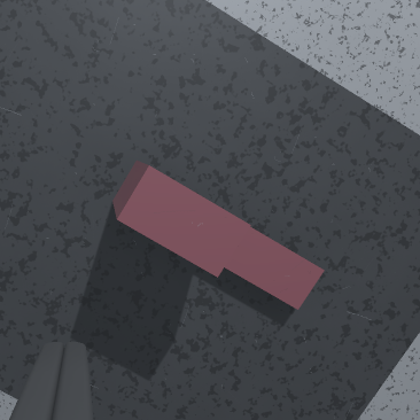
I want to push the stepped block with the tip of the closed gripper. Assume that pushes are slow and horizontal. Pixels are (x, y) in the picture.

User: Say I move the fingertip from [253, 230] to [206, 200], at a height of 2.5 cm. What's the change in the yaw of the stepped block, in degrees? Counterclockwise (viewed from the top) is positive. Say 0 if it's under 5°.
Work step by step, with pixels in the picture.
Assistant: In the picture, it goes mostly left.
The center of mass is at [190, 221].
The push's line passes above the center of mass.
Pushing left, above the center of mass, turns it counterclockwise.
Answer: 11
